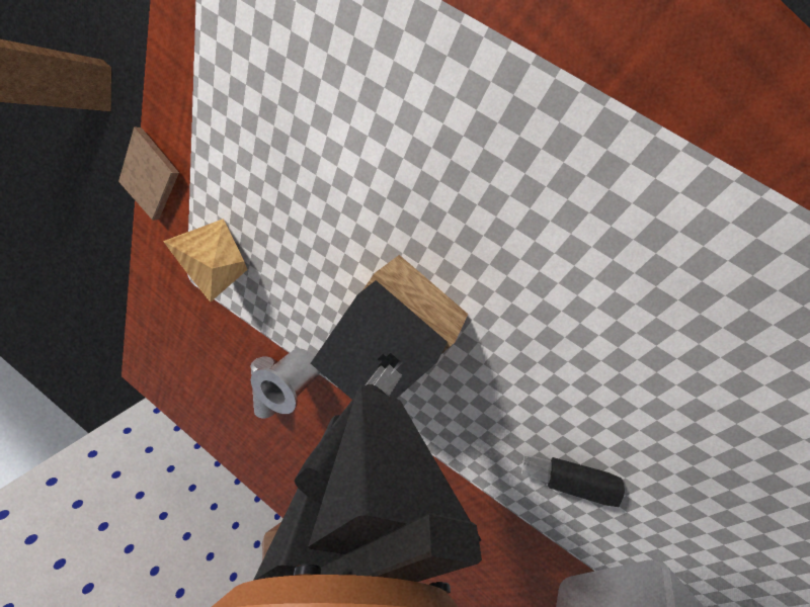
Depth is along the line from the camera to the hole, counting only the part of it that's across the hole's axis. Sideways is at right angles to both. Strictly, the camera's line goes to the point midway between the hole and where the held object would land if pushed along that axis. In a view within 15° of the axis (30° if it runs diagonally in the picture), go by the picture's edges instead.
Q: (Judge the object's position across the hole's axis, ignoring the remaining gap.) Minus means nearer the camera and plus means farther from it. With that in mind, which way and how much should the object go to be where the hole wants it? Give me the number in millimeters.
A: +4.0 mm

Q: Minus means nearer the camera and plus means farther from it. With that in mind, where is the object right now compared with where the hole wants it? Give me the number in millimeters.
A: -4.0 mm

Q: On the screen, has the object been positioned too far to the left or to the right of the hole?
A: It has been positioned too far to the right.

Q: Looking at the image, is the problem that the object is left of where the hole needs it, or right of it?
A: It's right of it.

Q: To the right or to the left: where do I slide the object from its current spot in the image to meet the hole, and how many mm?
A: To the left, 2.7 mm
